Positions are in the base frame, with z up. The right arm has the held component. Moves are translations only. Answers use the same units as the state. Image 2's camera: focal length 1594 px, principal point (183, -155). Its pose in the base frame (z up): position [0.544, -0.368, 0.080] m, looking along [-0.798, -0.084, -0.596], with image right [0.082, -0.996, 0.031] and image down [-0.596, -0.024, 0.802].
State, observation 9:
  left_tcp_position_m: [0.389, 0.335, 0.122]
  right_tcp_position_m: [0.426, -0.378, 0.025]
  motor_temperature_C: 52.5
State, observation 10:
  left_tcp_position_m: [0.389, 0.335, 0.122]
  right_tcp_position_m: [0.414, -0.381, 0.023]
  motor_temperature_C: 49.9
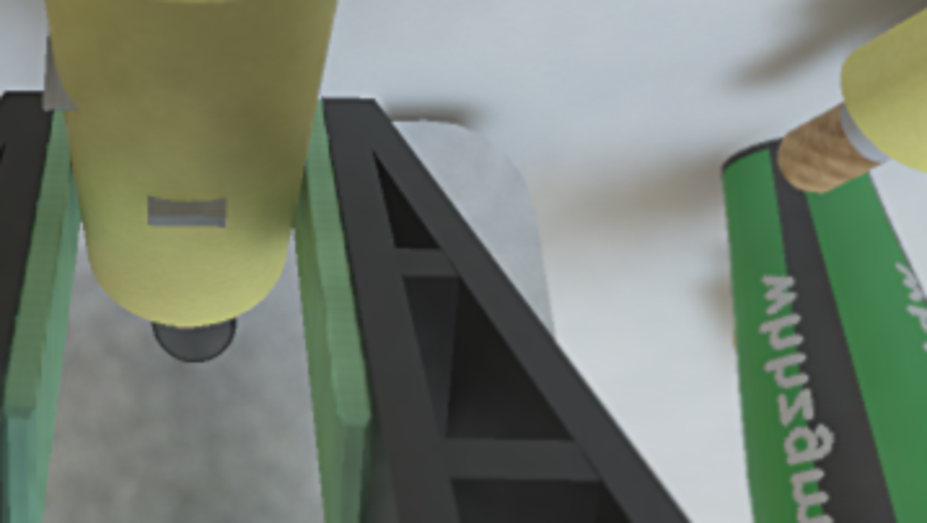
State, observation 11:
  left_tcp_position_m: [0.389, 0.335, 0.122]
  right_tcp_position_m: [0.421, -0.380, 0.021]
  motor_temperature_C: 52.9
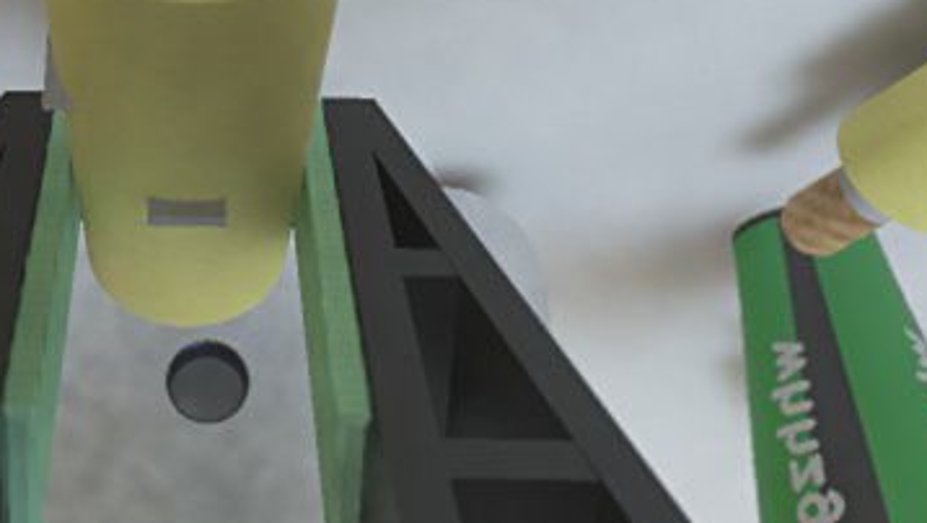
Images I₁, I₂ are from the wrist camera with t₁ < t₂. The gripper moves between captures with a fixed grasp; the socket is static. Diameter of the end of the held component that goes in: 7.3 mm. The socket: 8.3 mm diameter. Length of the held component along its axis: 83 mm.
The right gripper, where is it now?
[0.421, -0.380, 0.021]
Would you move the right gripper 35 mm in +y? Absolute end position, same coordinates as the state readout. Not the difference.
[0.421, -0.345, 0.021]
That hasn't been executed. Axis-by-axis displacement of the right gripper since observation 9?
[-0.005, -0.002, -0.004]
